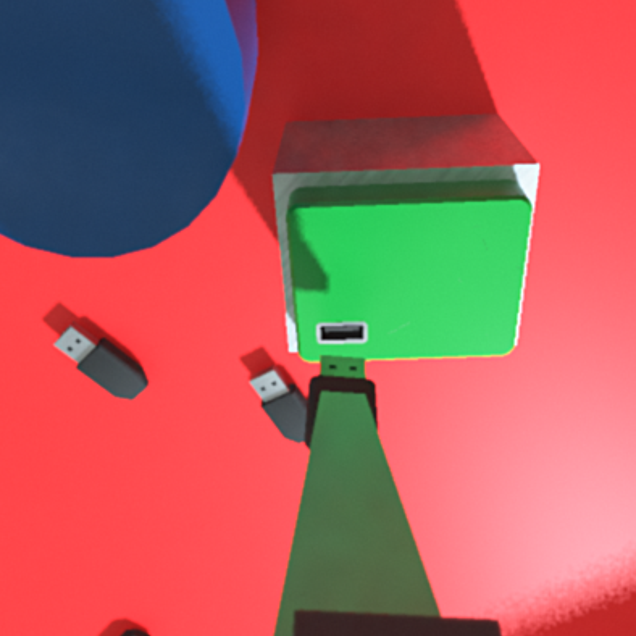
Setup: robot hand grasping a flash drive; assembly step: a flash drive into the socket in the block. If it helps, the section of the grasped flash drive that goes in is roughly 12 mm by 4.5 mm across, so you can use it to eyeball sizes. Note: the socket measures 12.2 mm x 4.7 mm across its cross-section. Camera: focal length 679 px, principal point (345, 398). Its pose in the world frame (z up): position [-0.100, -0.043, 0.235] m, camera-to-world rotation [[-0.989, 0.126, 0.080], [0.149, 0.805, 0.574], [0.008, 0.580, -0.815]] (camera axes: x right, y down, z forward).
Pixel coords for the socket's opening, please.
(342, 332)
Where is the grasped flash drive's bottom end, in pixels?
(342, 362)
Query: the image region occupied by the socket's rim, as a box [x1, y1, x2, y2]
[319, 324, 363, 340]
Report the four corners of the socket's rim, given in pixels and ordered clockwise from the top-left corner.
(319, 326), (363, 324), (363, 339), (320, 340)
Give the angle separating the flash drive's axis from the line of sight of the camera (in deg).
33
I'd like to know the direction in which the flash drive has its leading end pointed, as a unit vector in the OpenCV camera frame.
[0.00, -0.59, 0.81]
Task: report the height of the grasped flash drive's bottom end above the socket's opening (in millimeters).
13
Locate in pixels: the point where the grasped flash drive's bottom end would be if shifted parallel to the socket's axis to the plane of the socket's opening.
(342, 338)
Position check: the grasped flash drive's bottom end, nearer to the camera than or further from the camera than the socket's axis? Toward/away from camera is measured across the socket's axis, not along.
Further
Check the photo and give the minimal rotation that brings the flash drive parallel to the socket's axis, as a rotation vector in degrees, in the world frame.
[1, -1, 0]
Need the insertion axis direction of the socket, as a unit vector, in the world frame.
[0.00, 0.00, -1.00]
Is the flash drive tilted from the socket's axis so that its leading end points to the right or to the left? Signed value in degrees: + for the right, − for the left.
1
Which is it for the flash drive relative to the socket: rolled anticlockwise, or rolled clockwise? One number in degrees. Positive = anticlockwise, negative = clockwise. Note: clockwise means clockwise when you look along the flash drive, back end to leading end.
-7
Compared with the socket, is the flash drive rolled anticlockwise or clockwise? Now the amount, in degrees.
7° clockwise
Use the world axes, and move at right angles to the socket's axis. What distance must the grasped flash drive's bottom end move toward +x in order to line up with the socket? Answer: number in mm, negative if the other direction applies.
0
